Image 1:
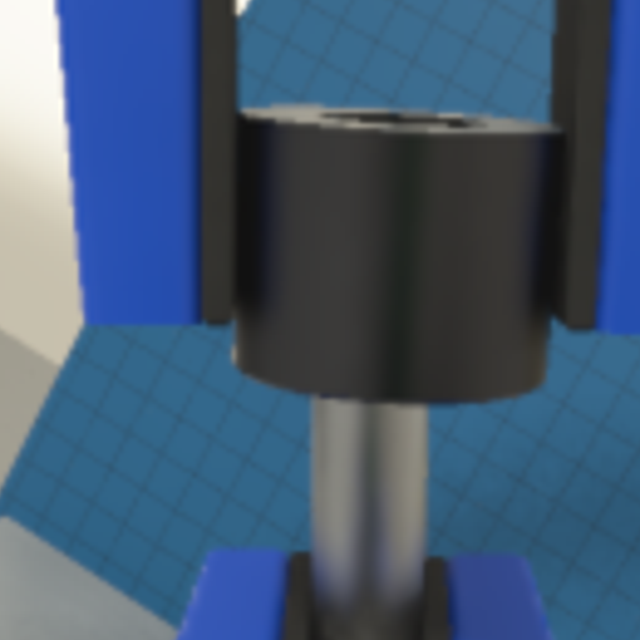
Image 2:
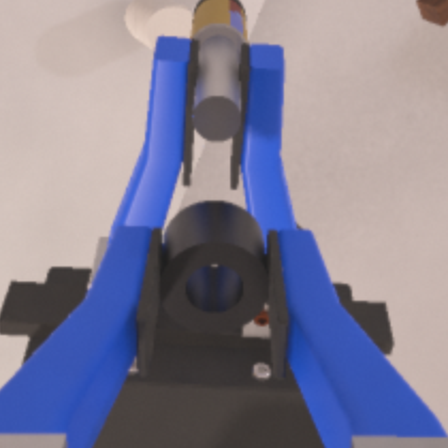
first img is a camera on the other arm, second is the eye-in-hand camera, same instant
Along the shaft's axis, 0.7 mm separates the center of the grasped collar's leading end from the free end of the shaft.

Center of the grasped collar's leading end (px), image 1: (389, 371)
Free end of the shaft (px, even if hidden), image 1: (373, 328)
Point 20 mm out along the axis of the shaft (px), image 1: (378, 68)
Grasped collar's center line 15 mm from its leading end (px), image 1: (402, 136)
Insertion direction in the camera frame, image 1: [-0.02, 0.97, 0.24]
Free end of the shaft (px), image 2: (216, 119)
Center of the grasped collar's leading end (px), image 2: (213, 243)
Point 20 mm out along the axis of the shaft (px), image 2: (215, 160)
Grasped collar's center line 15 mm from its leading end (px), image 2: (214, 286)
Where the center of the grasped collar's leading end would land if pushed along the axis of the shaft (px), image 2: (213, 242)
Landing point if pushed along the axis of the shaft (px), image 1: (389, 382)
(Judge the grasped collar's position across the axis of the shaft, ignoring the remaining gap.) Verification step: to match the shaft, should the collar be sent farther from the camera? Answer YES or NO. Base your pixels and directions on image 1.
YES
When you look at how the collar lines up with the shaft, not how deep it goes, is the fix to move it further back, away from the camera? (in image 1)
Yes
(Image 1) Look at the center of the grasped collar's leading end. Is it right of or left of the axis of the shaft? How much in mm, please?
Right, 1 mm
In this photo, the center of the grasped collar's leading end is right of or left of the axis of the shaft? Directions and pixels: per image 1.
Right
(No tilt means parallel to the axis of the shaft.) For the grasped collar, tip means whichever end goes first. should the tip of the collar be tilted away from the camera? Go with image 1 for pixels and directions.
no
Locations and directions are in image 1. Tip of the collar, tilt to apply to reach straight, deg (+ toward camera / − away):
2°
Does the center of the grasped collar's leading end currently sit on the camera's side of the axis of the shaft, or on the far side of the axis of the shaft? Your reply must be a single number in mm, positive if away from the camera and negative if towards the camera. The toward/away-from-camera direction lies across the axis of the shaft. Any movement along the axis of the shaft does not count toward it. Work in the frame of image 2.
26
